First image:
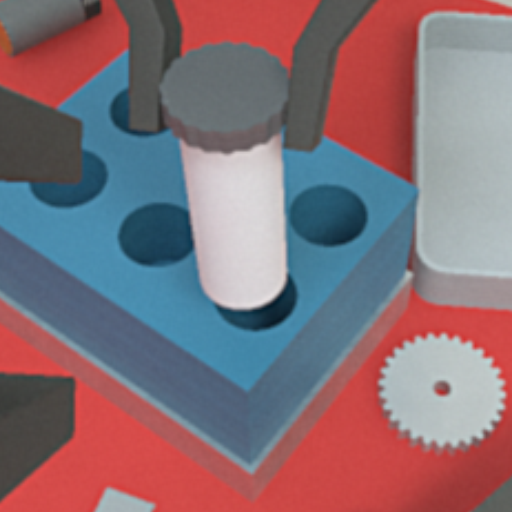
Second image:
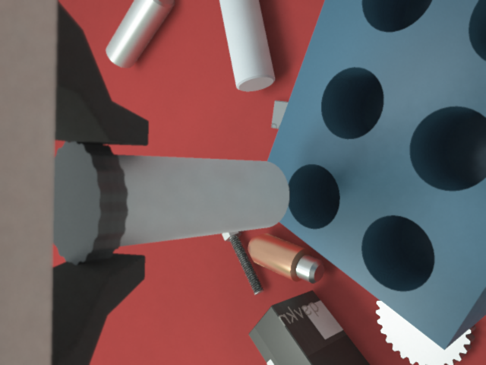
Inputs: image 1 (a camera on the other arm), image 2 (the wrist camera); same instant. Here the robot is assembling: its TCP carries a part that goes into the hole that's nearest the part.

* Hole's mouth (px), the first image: (255, 295)
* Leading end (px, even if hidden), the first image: (243, 275)
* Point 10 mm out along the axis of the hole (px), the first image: (255, 277)
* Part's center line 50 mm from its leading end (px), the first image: (233, 162)
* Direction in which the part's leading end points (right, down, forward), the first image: [0.00, 0.63, 0.77]
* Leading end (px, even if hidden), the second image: (264, 194)
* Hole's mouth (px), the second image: (311, 196)
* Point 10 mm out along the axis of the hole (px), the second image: (297, 198)
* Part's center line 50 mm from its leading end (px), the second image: (159, 198)
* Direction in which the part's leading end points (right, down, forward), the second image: [0.69, -0.01, 0.72]
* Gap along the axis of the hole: 2.1 cm
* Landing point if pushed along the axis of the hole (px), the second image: (298, 191)
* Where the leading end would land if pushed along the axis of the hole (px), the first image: (245, 313)
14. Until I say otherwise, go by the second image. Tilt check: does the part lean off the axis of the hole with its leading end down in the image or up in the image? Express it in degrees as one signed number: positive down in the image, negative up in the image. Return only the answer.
2
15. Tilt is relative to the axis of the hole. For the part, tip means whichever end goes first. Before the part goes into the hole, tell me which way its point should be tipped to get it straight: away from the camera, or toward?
Toward
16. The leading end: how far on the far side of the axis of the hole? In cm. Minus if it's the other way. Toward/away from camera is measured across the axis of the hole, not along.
0.7
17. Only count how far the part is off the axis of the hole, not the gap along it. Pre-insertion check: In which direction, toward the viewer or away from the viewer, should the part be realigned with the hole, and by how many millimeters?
Toward the viewer, 7 mm
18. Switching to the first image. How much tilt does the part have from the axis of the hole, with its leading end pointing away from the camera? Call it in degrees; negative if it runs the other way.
-2
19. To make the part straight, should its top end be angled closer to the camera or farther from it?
It should be angled closer to the camera.
